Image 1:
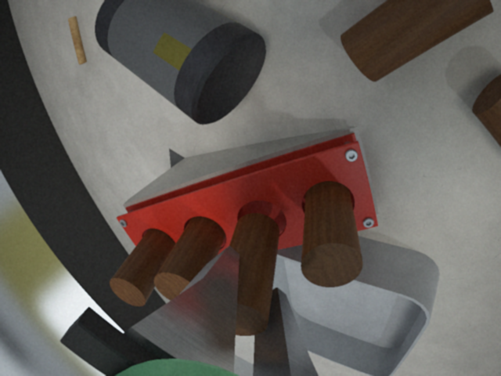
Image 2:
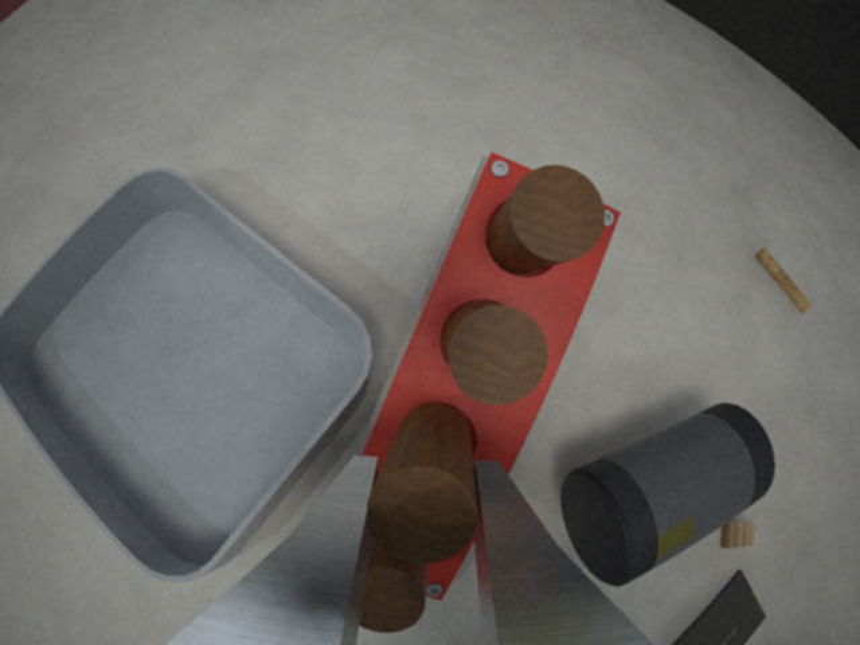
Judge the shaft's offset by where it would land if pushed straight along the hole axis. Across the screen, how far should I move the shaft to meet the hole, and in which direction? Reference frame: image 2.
1.0 mm to the right
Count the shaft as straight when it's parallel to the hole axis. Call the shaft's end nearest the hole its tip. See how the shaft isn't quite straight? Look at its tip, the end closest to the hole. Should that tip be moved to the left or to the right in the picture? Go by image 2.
Left
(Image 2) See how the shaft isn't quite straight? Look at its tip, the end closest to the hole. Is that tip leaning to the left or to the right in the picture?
Right
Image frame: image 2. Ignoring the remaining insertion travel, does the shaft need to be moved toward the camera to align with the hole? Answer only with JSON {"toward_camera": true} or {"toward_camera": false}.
{"toward_camera": false}
